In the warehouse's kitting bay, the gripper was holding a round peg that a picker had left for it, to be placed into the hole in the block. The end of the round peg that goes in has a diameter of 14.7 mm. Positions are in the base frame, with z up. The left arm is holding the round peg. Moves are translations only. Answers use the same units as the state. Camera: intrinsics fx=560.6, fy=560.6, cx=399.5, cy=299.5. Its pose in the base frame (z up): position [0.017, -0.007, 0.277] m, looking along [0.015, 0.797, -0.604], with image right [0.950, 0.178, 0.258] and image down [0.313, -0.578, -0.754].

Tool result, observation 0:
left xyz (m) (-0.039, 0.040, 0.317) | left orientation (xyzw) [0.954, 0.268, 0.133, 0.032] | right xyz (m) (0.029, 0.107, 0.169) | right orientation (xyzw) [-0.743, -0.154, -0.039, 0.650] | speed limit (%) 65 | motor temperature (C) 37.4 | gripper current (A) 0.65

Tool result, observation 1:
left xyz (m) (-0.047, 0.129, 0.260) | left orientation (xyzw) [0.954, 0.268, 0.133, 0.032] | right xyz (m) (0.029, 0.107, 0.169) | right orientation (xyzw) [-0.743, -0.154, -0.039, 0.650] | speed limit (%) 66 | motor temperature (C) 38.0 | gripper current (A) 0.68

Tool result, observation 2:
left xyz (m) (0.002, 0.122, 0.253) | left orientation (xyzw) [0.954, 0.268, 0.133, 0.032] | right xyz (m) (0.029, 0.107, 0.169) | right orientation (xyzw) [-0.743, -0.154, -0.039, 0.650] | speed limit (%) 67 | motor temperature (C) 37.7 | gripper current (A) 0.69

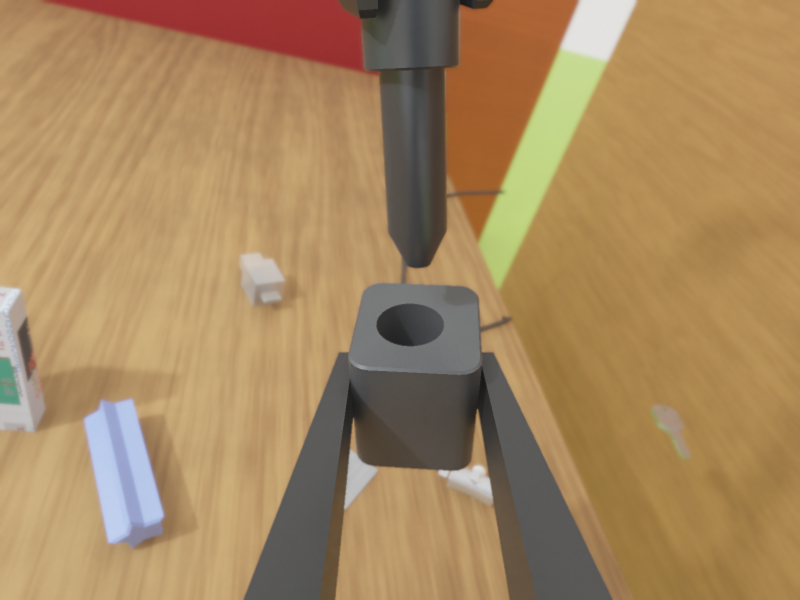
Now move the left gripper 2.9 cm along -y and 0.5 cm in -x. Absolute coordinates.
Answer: (-0.003, 0.093, 0.253)

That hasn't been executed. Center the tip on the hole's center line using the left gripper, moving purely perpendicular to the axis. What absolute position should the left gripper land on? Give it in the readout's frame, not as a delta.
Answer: (0.001, 0.117, 0.253)
